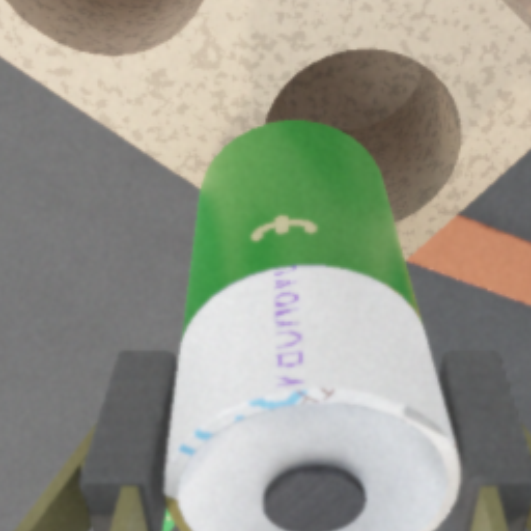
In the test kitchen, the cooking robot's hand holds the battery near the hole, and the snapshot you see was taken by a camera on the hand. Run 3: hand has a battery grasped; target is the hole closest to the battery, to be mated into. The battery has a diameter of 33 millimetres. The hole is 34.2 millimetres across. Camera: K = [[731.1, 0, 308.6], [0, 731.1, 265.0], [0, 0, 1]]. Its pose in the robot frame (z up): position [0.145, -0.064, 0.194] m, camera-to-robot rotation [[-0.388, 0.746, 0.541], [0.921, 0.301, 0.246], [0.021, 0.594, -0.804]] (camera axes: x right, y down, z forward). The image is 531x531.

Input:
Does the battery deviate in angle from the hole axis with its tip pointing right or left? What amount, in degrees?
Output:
2° left
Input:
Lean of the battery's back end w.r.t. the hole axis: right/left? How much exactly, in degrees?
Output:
2° right
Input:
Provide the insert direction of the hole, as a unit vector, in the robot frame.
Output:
[0.00, 0.00, -1.00]
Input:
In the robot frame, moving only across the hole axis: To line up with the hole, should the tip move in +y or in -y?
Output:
+y
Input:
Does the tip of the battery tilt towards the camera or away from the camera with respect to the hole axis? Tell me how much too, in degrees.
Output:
0°
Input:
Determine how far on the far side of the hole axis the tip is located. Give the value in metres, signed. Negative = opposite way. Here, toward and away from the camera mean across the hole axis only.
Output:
0.009
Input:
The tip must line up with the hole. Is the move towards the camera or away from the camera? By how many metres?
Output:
0.009 m towards
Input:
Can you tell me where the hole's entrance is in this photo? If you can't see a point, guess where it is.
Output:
[361, 146]
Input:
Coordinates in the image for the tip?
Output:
[292, 204]
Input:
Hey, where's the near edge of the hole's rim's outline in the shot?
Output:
[357, 49]
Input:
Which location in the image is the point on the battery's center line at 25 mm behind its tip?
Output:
[299, 292]
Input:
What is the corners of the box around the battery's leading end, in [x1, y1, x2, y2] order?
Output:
[199, 119, 385, 278]
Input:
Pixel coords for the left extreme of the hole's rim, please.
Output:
[262, 154]
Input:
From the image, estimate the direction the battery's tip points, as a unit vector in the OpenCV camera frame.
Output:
[-0.06, -0.60, 0.80]
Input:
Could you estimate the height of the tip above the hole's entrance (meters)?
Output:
0.002
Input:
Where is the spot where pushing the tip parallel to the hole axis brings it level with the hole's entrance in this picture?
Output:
[292, 200]
